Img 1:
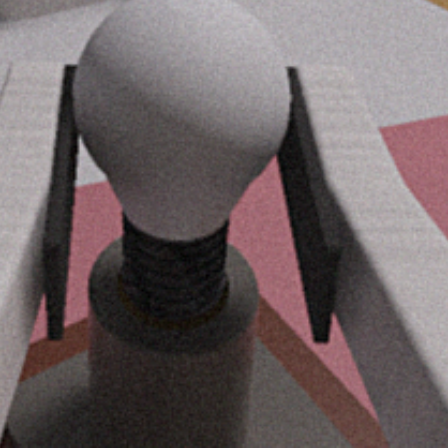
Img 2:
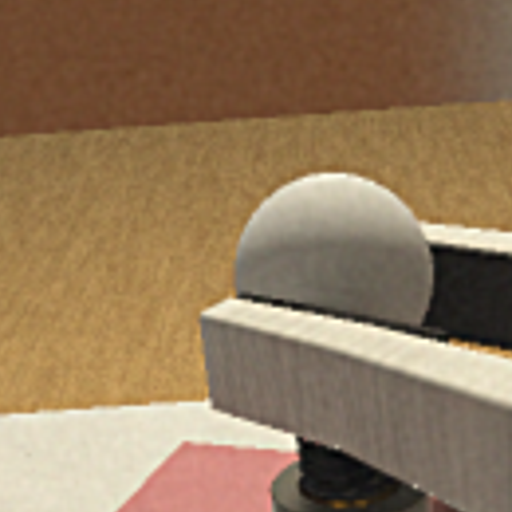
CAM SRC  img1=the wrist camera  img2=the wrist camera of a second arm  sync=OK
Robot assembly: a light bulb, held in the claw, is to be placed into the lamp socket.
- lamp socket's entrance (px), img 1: [173, 283]
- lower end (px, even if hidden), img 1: [173, 281]
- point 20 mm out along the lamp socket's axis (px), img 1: [176, 186]
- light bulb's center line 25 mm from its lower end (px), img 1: [178, 157]
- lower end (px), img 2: [348, 480]
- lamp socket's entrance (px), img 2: [350, 481]
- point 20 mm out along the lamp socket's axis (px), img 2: [342, 373]
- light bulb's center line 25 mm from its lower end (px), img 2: [338, 343]
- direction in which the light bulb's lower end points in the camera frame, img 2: [0.06, 0.87, 0.50]
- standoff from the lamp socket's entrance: 0.02 cm
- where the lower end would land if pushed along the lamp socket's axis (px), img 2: [348, 481]
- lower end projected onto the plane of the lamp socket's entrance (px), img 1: [173, 282]
